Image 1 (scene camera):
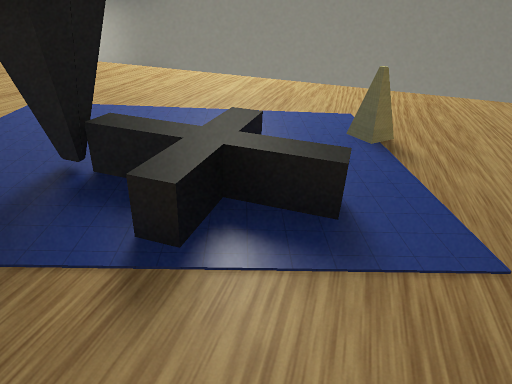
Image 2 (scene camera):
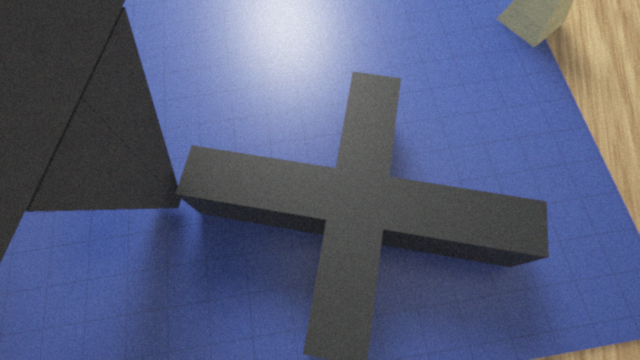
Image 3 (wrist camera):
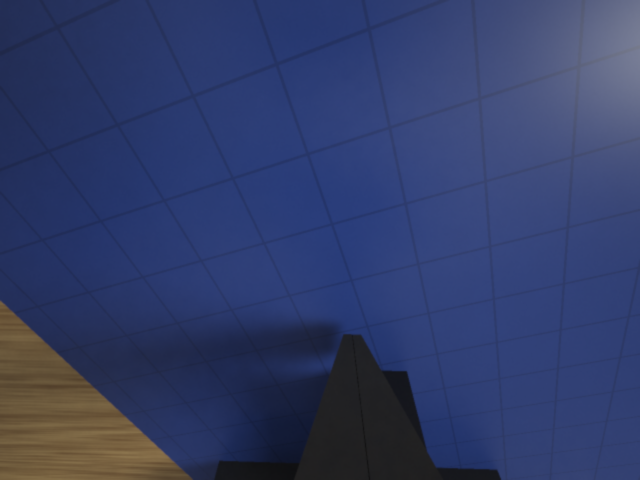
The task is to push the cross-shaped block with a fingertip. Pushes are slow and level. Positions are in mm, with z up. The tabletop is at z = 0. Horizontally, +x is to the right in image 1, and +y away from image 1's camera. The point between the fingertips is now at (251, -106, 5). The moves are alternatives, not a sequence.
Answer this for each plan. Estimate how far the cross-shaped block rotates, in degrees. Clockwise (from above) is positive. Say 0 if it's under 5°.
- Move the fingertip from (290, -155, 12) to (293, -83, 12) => 29
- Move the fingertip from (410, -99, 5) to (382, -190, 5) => 44
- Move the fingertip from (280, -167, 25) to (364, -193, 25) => -37
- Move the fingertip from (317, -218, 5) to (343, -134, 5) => 0
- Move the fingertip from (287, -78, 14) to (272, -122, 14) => -23
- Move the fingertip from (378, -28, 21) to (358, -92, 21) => 0
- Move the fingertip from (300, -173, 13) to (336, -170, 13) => -19
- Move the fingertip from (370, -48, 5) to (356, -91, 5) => 0
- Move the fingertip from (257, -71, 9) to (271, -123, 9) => -17
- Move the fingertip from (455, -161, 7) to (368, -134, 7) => 0
